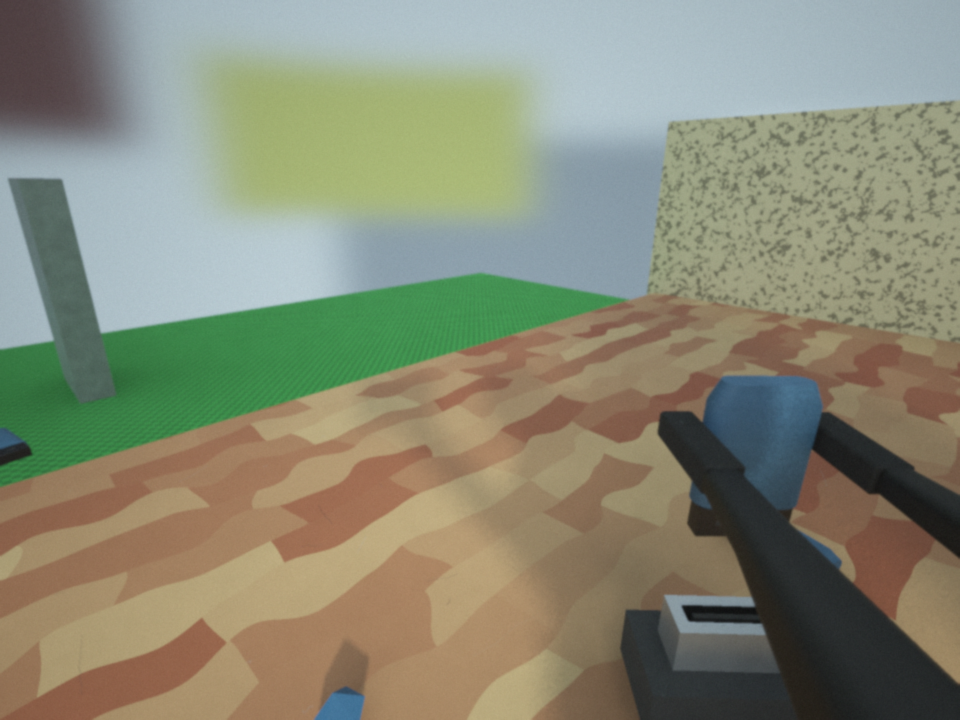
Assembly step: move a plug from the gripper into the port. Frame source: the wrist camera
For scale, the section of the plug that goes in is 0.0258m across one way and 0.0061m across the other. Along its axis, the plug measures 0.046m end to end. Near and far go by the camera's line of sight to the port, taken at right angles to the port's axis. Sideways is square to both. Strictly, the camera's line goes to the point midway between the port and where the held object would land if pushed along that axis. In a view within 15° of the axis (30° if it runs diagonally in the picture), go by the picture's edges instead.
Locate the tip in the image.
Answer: (735, 530)
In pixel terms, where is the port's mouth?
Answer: (727, 614)
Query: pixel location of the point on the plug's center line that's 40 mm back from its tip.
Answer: (764, 401)
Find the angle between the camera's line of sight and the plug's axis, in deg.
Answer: 56°
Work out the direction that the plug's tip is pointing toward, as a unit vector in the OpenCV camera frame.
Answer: [-0.01, 0.94, 0.33]
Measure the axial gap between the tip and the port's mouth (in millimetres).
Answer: 32.0 mm
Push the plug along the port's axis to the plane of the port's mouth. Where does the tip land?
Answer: (716, 616)
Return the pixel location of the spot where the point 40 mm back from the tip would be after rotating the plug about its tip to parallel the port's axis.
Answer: (764, 401)
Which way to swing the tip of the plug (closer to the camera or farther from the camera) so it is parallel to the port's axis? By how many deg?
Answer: 0°
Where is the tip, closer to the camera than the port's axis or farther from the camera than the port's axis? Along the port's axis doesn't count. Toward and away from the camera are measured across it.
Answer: Closer
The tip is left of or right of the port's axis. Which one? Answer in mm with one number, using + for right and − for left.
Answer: -2.8
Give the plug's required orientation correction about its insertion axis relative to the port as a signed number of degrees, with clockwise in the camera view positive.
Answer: 2°
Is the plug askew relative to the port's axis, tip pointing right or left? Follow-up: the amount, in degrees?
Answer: 0°
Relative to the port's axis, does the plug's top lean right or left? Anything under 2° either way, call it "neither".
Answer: neither
